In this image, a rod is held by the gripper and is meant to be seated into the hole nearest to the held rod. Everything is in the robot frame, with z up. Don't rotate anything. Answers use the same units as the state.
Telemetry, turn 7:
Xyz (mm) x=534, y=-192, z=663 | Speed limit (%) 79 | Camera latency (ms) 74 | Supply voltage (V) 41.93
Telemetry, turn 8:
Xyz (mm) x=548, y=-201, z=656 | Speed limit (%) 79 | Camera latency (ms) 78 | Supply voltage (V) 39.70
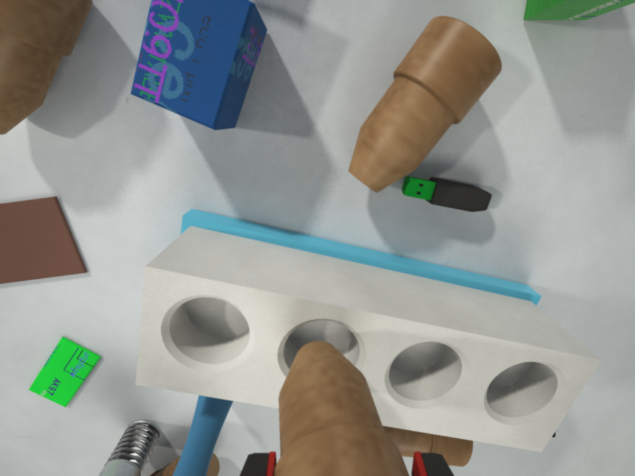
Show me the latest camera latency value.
78 ms
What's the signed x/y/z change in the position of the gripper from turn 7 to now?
x=14, y=-9, z=-7
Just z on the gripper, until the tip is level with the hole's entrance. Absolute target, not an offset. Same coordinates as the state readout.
x=548, y=-201, z=653
